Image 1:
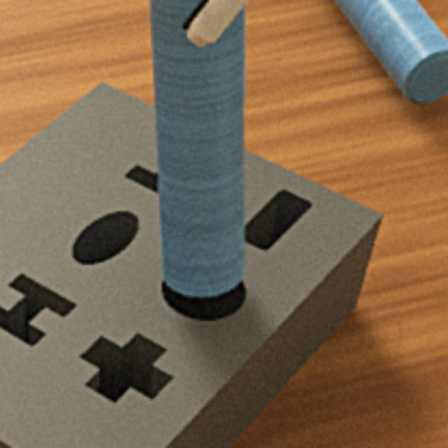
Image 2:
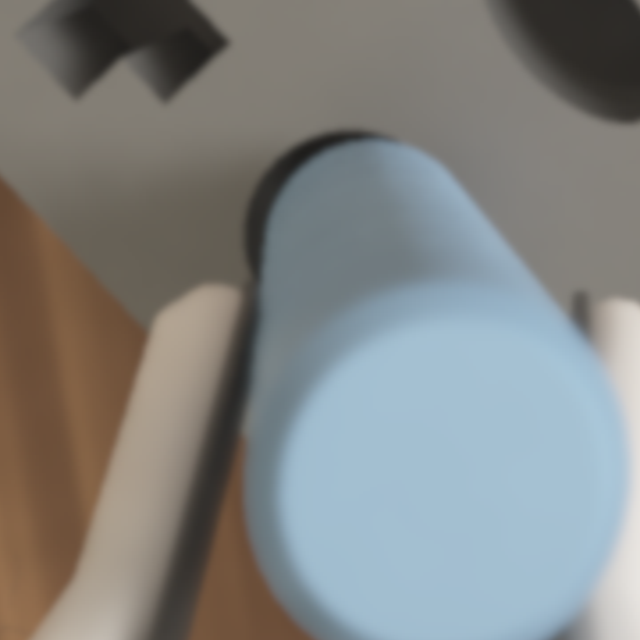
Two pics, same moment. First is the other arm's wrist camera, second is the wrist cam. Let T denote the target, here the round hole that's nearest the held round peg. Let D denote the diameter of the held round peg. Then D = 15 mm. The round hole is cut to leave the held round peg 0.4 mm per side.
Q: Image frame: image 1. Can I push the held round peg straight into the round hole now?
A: Not yet. Swing the held round peg's back end 8 deg to the right and 8 deg toward the viewer, pivoting on its tip. Move the held round peg 1.7 mm toward the viewer. Then slide it straight in.
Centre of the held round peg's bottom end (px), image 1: (203, 278)
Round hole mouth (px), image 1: (203, 290)
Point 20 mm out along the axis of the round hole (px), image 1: (216, 209)
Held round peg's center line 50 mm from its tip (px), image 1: (197, 23)
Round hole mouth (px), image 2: (349, 235)
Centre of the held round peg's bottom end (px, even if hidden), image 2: (370, 242)
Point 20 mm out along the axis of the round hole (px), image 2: (300, 296)
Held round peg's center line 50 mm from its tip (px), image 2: (401, 344)
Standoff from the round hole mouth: 1.4 mm
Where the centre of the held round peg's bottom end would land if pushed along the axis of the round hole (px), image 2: (373, 238)
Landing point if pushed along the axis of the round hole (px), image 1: (202, 283)
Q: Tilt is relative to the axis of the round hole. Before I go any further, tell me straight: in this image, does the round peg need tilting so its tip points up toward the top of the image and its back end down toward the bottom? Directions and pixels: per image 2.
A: Yes
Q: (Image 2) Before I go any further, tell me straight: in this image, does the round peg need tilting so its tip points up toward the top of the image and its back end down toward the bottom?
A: Yes
